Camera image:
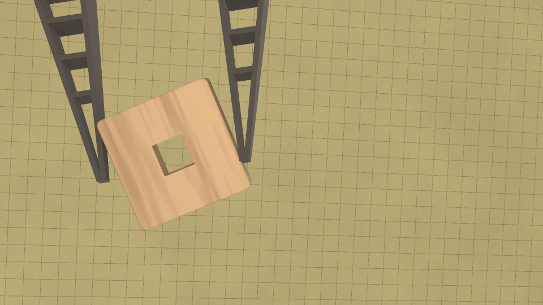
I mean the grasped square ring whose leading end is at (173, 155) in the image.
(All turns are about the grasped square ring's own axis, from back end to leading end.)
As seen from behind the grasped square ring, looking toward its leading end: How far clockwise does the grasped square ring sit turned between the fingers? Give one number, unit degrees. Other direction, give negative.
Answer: 14.3

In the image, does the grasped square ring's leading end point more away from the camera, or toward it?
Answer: Toward
